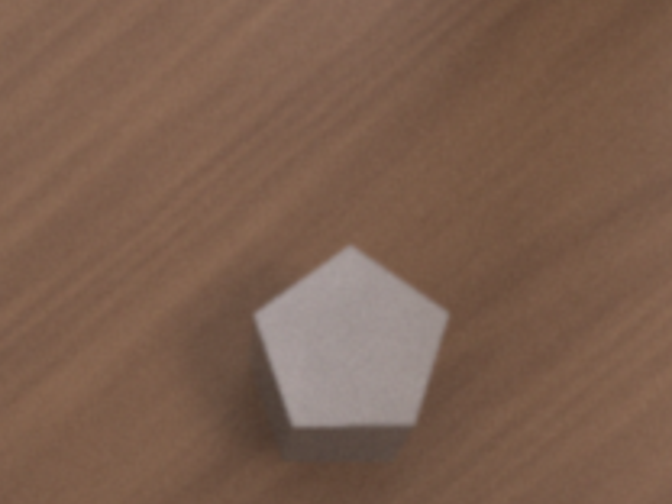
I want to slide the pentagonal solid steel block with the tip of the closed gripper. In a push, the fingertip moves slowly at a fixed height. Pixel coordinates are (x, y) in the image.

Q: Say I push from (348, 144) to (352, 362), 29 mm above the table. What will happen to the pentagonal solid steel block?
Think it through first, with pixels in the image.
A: In the image, it goes mostly down.
The center of mass is at (344, 367). Projected to the push's height, it's at (348, 355).
The push's line passes through the center of mass.
Pushing down, through the center of mass, slides it with almost no turn.
Answer: It slides along with almost no turn.
